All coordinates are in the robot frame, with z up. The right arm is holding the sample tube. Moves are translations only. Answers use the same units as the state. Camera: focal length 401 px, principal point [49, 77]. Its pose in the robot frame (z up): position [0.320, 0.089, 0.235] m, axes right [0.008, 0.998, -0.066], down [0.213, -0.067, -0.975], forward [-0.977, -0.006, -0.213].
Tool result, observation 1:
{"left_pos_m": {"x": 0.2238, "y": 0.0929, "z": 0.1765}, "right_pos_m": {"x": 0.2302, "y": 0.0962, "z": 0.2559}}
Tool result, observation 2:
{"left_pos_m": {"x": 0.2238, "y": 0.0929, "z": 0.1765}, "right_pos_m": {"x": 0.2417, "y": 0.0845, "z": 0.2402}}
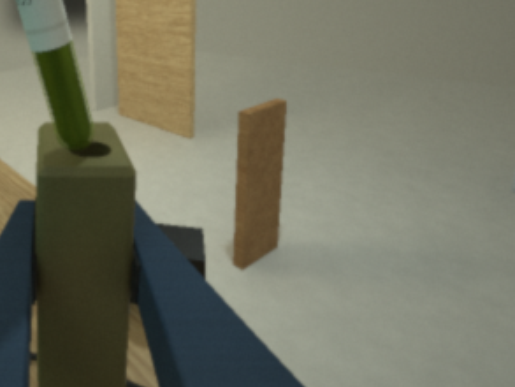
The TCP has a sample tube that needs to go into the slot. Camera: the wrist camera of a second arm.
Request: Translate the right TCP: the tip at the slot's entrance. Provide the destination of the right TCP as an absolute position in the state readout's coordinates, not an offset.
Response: {"x": 0.2417, "y": 0.0868, "z": 0.2396}
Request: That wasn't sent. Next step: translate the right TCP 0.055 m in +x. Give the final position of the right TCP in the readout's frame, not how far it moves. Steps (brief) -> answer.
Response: Now at {"x": 0.2417, "y": 0.0845, "z": 0.2402}
Move by {"x": 0.0550, "y": 0.0000, "z": 0.0000}
x: 0.2417 + 0.0550 = 0.2967
y: 0.0845 + 0.0000 = 0.0845
z: 0.2402 + 0.0000 = 0.2402
So: {"x": 0.2967, "y": 0.0845, "z": 0.2402}
